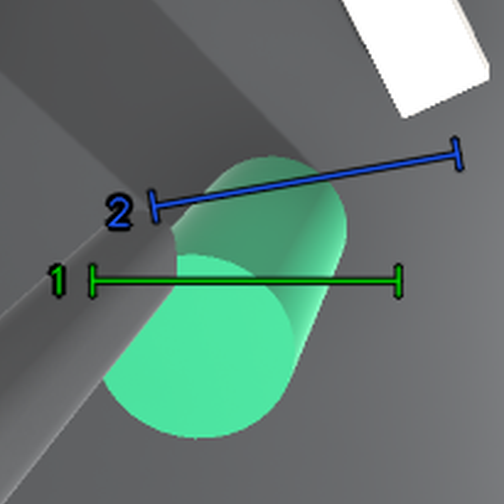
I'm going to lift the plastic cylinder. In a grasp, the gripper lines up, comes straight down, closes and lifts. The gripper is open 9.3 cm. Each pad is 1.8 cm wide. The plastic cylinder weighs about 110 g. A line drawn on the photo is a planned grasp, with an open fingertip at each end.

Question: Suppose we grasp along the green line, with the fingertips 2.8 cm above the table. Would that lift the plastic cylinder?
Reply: Yes
